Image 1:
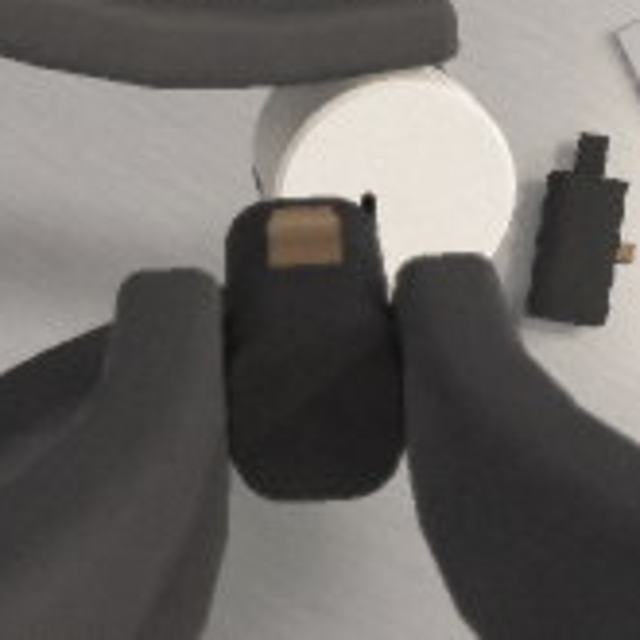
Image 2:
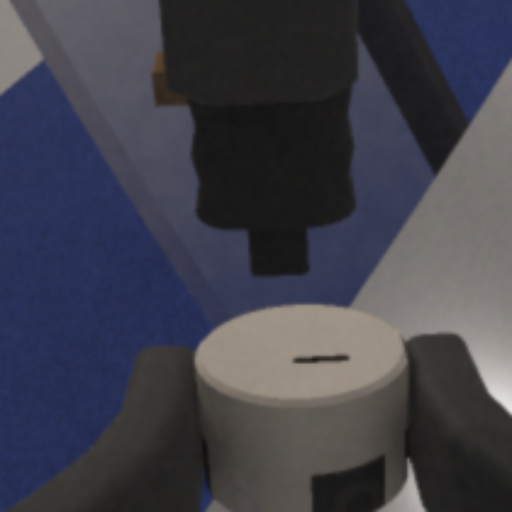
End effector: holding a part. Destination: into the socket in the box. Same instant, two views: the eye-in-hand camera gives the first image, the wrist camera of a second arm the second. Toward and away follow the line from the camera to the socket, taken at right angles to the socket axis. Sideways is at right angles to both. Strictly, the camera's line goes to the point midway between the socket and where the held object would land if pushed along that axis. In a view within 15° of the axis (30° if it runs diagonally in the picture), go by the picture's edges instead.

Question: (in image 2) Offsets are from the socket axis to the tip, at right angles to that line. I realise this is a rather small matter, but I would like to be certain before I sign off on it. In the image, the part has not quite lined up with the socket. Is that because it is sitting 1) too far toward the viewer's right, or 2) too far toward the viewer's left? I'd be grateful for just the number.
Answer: 2
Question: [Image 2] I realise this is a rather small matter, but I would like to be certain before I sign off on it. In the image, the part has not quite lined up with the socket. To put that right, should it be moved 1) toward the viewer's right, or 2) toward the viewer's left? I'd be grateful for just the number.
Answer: 1
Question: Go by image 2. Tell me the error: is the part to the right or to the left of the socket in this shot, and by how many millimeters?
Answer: To the left, 3.8 millimeters
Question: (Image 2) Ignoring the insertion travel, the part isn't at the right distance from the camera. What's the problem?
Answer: It's too close to the camera.
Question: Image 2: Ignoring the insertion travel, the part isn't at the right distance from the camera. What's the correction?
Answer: Move it farther from the camera.
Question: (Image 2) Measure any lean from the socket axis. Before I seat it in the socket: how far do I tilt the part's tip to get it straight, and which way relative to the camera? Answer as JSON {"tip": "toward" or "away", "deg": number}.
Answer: {"tip": "toward", "deg": 7}
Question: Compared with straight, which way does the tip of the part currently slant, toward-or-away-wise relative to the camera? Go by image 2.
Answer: Away from the camera
